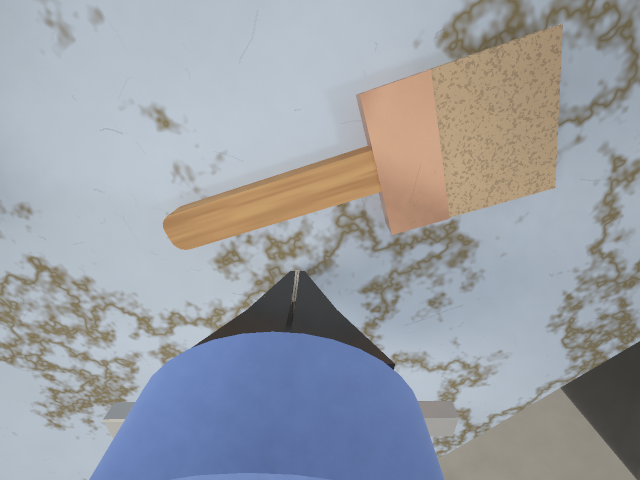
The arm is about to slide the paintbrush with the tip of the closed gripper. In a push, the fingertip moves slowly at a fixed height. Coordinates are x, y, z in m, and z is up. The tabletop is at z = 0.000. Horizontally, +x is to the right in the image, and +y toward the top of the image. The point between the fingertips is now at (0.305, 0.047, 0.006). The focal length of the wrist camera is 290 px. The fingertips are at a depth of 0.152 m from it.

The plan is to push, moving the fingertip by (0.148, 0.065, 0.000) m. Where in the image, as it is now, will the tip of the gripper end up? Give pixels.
(638, 155)

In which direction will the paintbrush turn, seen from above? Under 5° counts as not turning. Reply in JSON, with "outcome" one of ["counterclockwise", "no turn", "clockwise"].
{"outcome": "no turn"}

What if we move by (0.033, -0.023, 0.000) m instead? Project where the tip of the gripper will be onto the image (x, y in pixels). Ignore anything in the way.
(359, 317)

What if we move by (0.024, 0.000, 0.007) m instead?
(345, 290)

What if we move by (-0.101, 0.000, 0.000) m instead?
(103, 284)
